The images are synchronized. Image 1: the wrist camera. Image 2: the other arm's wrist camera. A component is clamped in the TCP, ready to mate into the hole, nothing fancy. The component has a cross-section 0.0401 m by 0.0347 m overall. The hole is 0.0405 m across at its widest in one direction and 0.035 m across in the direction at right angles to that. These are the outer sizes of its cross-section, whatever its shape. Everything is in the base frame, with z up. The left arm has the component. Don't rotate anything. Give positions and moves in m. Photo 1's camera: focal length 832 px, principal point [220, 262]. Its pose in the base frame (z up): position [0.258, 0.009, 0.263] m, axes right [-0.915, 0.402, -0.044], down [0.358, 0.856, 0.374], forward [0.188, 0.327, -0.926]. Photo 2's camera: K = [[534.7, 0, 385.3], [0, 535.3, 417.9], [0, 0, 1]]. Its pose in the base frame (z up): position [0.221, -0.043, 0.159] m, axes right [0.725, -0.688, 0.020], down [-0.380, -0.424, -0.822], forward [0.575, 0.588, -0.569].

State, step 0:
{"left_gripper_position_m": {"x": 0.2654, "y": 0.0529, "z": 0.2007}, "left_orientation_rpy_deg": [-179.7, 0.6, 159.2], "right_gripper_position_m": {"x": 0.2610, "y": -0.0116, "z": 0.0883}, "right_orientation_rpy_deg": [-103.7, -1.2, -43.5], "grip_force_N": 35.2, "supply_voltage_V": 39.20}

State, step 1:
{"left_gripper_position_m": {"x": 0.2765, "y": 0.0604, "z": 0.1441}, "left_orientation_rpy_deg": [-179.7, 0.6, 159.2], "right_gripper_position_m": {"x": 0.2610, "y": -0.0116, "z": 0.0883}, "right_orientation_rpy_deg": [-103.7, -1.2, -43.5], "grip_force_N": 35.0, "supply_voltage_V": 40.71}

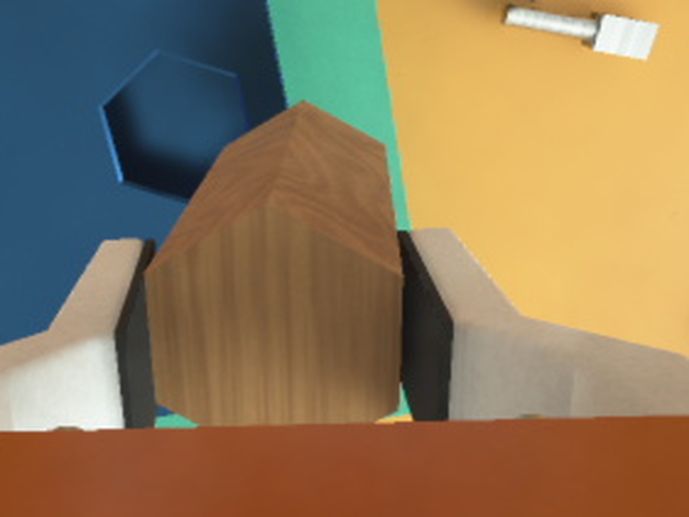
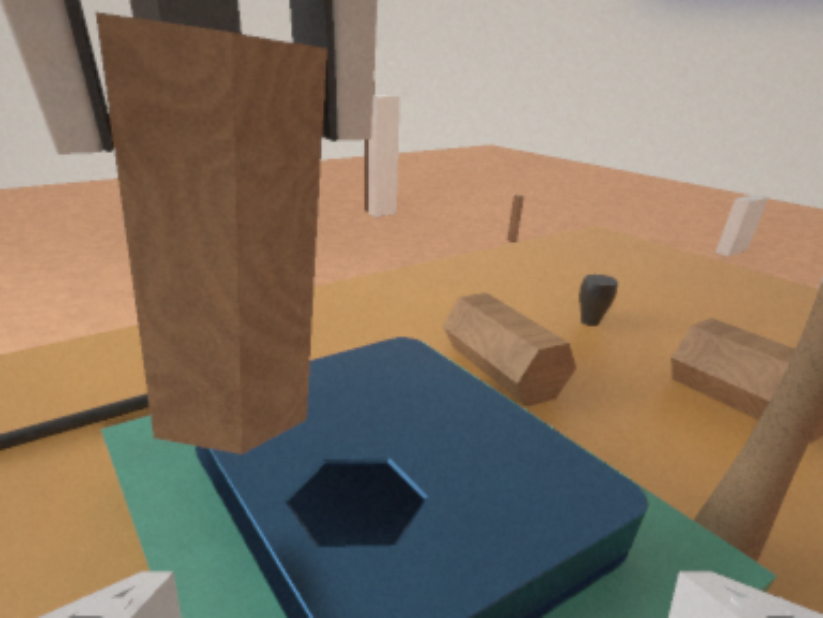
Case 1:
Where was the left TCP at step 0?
{"x": 0.2654, "y": 0.0529, "z": 0.2007}

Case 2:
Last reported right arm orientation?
[-103.7, -1.2, -43.5]
